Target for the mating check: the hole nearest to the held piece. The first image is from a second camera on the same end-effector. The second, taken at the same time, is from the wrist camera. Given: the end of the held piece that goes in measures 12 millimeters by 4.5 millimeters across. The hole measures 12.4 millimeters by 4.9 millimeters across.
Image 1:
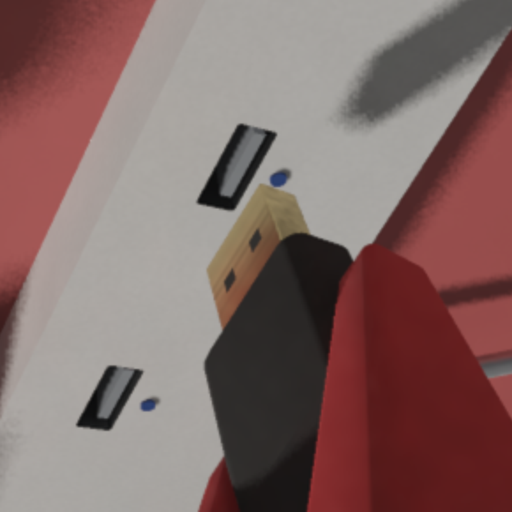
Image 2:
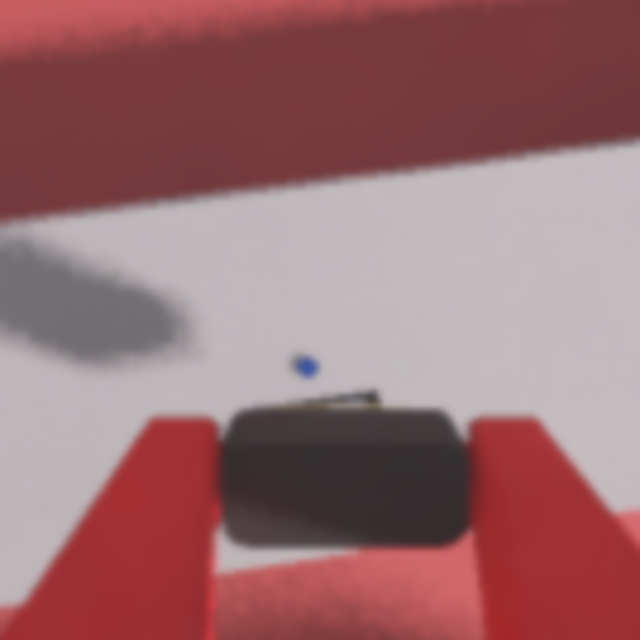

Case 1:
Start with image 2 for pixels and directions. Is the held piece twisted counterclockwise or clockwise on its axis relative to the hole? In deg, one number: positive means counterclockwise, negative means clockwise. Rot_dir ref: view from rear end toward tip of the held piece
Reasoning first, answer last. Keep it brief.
Across its tip, its midline runs from [267, 431] to [409, 431]
Matched to the hole, that would run from [268, 439] to [408, 422]
So it's rolled about 7° clockwise
=> -7
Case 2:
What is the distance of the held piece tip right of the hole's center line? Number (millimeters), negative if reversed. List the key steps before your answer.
Tip at [338, 431], hole at [314, 425]
Gap along the axis ≈ 9.0 mm
Pushed straight in, it lands at [321, 417]
Its miss has a component of 6.5 px right
Scale that way ≈ 11.09 px/mm
Offset = 6.5 / 11.09 = 0.6 mm
=> 0.6
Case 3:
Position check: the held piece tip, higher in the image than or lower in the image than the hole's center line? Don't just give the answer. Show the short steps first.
Tip at [338, 431], hole at [314, 425]
Gap along the axis ≈ 9.0 mm
Pushed straight in, it lands at [321, 417]
Its miss has a component of 7.7 px up in the image
Scale that way ≈ 11.04 px/mm
Offset = 7.7 / 11.04 = 0.7 mm
=> higher
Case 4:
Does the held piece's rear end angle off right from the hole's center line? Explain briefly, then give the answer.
Tip at [338, 431]
30 mm back along its center line: [345, 496]
If it were straight, that would be at [409, 489]
The difference has a component of 62.3 px left
At about 13.9 px/mm, that's 62.3 / 13.9 = 4.5 mm
Its rear end leans asin(4.5 / 30) = 9° that way, so its tip points right
=> no
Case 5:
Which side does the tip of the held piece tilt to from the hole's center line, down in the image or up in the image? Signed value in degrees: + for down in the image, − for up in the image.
-1
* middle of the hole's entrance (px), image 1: [236, 168]
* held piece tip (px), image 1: [250, 232]
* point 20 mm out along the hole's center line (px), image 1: [262, 307]
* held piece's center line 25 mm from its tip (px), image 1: [308, 409]
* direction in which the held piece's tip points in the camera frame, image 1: [-0.24, -0.42, 0.88]
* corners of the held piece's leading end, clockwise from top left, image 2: [267, 405], [409, 405], [408, 457], [267, 457]
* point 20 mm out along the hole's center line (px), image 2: [354, 459]
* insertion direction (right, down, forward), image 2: [-0.15, -0.17, 0.97]
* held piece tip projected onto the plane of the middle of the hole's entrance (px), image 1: [238, 174]
